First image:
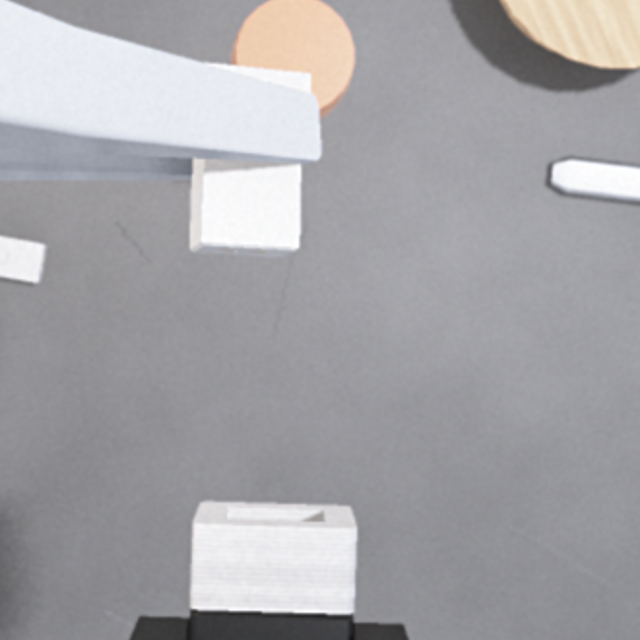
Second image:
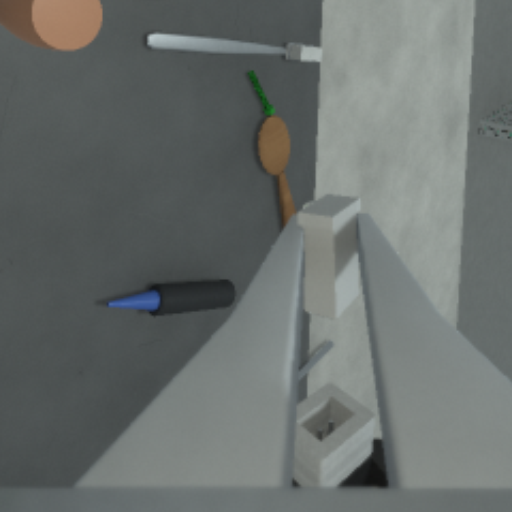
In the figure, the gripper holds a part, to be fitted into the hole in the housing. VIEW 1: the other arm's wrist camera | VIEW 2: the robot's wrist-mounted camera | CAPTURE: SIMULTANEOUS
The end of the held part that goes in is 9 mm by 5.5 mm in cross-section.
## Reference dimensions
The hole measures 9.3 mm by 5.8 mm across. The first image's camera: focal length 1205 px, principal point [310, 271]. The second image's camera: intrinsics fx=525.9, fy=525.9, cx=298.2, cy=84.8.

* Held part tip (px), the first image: [243, 251]
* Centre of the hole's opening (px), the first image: [275, 514]
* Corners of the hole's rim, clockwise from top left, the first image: [227, 507], [323, 510], [325, 522], [224, 518]
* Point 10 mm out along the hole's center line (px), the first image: [279, 408]
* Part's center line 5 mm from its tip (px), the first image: [244, 198]
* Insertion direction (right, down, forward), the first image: [-0.04, 1.00, -0.01]
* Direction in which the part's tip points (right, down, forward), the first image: [-0.02, 0.99, -0.12]
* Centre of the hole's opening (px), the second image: [326, 417]
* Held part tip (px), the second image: [332, 304]
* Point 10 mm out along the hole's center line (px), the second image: [330, 366]
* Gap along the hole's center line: 24.6 mm
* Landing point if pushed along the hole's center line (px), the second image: [323, 438]
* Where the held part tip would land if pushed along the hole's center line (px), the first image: [233, 518]
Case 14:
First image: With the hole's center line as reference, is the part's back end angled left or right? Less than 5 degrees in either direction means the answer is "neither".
neither
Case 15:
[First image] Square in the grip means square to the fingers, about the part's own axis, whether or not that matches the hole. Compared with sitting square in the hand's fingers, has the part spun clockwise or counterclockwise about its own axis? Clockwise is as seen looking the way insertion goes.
Clockwise
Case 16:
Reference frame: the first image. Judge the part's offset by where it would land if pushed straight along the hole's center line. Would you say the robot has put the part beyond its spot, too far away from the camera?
No
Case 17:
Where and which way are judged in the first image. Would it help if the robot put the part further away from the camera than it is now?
Yes
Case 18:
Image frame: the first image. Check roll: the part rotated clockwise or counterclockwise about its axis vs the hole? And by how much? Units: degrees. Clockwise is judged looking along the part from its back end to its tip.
Counterclockwise, 16 degrees
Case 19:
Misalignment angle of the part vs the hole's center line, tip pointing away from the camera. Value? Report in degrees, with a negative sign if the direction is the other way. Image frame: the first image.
-6
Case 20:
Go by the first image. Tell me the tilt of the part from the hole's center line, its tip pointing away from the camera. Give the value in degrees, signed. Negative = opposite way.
-6
